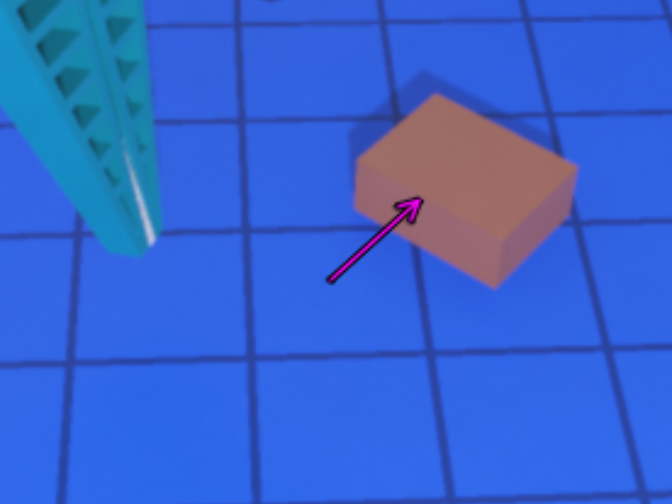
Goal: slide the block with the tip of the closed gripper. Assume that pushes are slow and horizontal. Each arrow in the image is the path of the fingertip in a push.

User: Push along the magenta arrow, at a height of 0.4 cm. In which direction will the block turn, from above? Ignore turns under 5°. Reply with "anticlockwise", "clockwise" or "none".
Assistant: clockwise
